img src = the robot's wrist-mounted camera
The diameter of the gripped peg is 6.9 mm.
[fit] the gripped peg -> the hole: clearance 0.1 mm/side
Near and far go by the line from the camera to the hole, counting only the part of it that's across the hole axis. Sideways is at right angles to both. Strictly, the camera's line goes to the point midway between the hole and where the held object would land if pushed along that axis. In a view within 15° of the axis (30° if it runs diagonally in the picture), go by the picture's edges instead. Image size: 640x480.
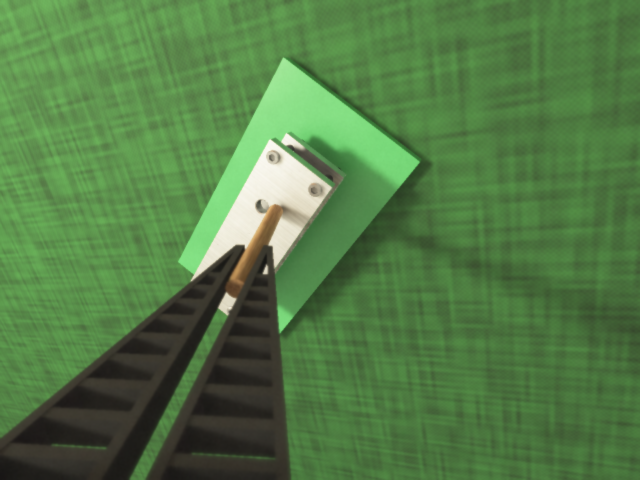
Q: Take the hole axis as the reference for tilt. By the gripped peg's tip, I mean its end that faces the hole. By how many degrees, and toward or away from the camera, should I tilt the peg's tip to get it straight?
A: 12 degrees, toward the camera.

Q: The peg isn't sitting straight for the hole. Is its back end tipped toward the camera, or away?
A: Toward

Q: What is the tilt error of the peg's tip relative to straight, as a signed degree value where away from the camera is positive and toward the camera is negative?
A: +12°

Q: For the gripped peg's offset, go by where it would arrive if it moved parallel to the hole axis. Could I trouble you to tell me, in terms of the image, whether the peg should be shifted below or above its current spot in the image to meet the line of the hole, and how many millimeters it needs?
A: Above, 5.2 mm

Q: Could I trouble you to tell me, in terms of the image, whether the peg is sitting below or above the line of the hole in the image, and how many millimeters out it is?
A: Below, 5.2 mm

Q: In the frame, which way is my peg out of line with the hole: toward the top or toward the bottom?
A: bottom

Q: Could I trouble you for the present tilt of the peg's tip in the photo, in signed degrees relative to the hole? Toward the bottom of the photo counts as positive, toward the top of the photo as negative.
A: -9°

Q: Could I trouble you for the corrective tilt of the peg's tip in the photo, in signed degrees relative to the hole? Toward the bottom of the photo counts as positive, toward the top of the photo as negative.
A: +9°

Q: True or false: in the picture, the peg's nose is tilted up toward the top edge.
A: True

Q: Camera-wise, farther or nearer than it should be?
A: Nearer
